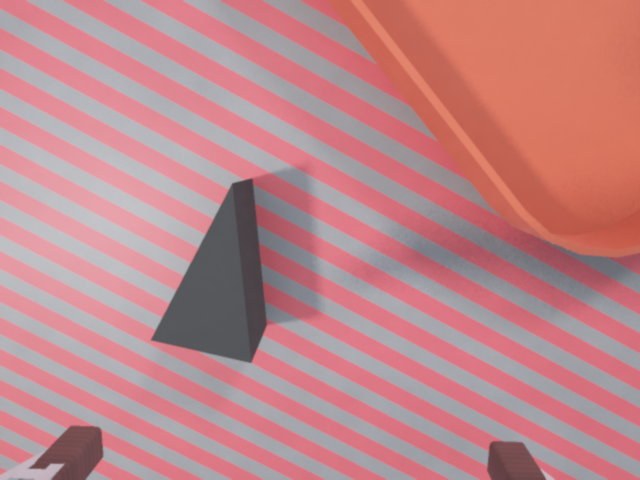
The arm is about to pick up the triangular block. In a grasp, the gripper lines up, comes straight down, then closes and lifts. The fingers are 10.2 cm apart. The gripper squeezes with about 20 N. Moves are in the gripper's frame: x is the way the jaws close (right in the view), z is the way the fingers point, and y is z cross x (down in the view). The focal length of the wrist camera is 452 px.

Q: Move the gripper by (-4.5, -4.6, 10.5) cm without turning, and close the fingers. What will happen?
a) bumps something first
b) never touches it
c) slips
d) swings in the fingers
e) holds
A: e

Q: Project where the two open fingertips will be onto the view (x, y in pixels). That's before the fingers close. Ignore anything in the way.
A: (116, 216) and (327, 220)
